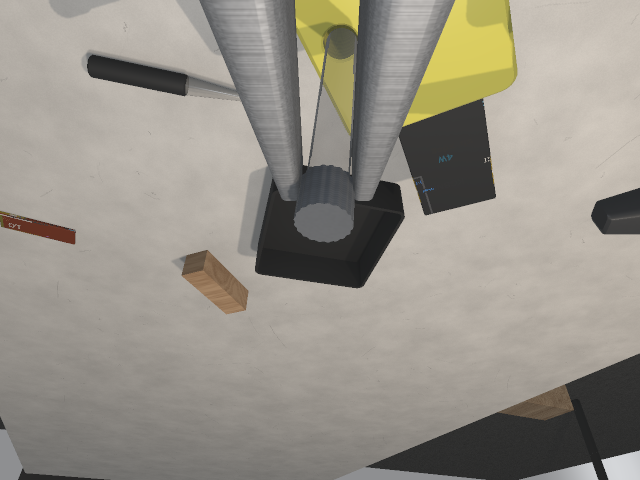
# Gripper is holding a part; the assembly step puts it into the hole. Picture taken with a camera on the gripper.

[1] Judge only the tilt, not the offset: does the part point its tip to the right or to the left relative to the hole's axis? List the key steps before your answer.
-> Tip at [341, 42]
50 mm back along its center line: [331, 145]
If it were straight, that would be at [346, 145]
The difference has a component of 15.0 px to the left
At about 4.24 px/mm, that's 15.0 / 4.24 = 3.5 mm
Its rear end leans asin(3.5 / 50) = 4° that way, so its tip points to the right
Answer: Right

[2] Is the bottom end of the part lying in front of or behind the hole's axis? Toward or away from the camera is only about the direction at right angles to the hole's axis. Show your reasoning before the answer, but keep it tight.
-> Tip at [341, 42], hole at [340, 43]
Gap along the axis ≈ 5.6 mm
Pushed straight in, it lands at [341, 33]
Its miss has a component of 10.0 px toward the viewer
Scale that way ≈ 3.07 px/mm
Offset = 10.0 / 3.07 = 3.3 mm
Answer: In front
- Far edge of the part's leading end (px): [342, 55]
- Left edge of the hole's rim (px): [323, 44]
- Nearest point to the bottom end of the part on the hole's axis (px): [341, 52]
